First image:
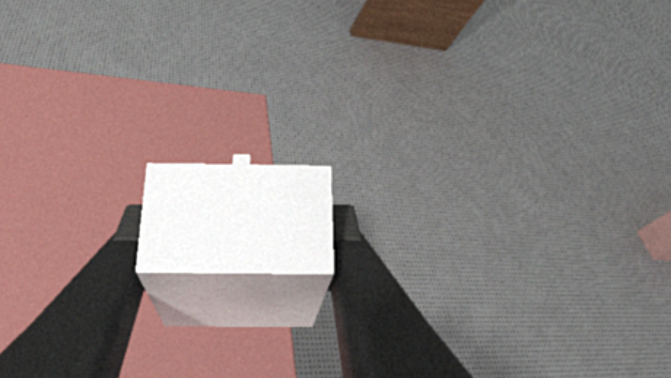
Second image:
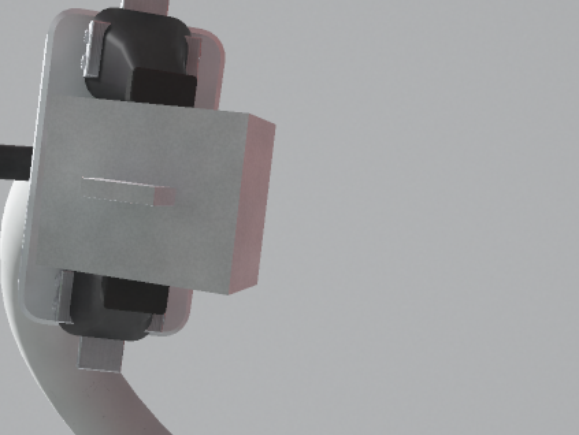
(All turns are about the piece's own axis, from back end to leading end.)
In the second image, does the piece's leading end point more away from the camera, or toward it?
Toward
